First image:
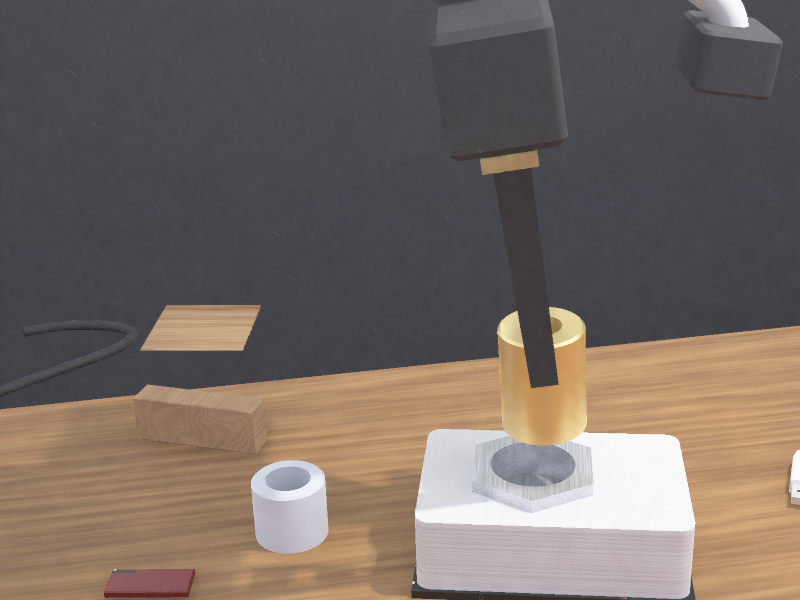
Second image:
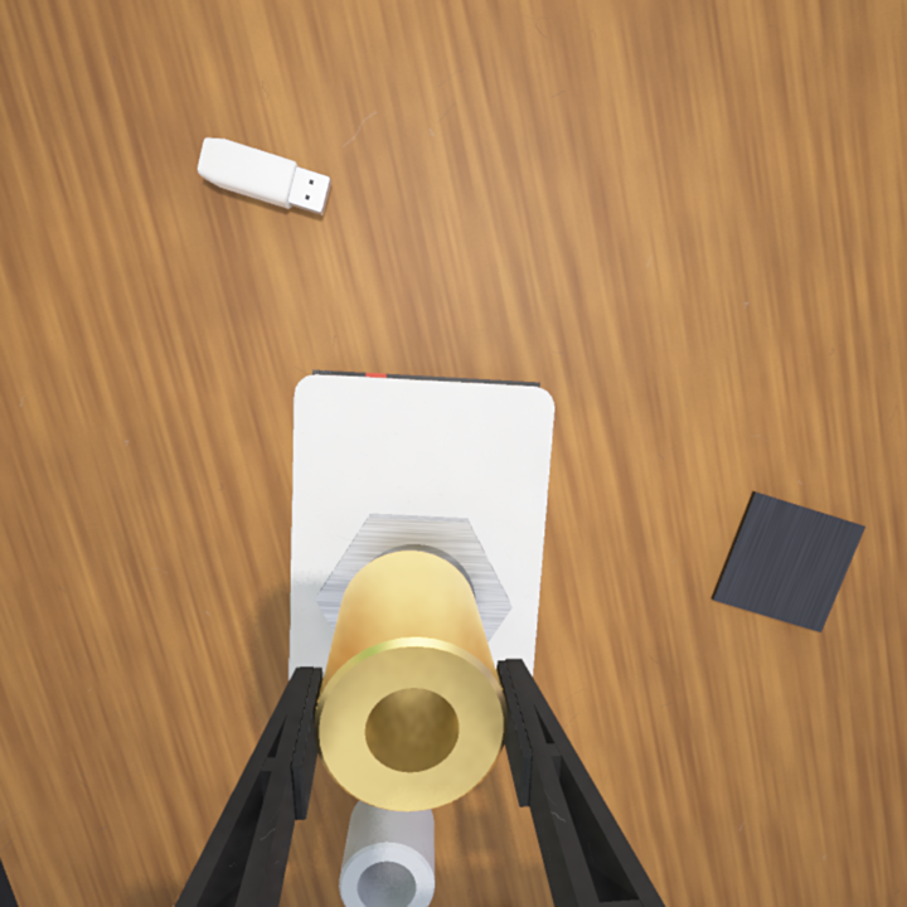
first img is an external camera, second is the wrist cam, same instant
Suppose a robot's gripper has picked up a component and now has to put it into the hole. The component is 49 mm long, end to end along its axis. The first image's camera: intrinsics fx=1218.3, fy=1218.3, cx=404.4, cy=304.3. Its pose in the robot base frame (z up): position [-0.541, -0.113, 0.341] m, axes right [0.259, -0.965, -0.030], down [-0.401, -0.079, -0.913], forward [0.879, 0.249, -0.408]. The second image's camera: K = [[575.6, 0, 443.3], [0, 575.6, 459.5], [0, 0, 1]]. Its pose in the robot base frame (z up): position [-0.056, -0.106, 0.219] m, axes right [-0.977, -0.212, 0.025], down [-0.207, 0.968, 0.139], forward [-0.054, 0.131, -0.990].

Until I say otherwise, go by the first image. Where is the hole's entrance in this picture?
[532, 463]

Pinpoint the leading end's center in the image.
[544, 422]

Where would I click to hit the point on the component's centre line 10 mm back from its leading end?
[543, 403]

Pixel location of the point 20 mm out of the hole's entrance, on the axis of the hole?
[533, 425]

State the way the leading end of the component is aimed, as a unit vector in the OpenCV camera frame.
[0.08, 0.89, 0.45]

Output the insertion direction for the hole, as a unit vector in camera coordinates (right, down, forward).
[0.03, 0.91, 0.41]

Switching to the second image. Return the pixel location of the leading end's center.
[408, 616]

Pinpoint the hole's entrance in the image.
[414, 603]

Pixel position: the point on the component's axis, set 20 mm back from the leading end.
[409, 653]

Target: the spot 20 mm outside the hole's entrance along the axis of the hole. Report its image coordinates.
[412, 631]

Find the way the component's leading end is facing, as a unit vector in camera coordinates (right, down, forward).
[-0.07, -0.18, 0.98]

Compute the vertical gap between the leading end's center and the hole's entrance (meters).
0.021

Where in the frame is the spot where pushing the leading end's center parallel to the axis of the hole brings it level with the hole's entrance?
[410, 588]

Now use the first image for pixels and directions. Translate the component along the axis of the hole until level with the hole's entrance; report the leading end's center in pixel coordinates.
[543, 462]

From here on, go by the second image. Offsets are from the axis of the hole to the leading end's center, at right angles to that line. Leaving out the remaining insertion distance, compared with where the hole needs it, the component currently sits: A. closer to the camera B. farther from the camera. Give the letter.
A

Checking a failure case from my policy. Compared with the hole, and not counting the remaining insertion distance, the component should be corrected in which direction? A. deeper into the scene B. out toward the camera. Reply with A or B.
A

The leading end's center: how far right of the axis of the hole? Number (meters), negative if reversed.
-0.001

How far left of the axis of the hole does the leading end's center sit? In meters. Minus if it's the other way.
0.001

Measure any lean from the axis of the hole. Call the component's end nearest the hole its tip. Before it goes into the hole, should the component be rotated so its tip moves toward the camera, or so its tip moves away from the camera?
It should be rotated so its tip moves away from the camera.

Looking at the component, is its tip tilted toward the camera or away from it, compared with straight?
toward

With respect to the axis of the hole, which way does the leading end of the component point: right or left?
left

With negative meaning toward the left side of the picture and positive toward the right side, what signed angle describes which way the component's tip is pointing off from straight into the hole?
-3°

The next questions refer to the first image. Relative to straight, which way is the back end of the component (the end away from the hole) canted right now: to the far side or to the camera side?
Camera side

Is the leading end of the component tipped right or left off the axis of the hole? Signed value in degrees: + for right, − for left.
3

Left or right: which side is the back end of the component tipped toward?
Left
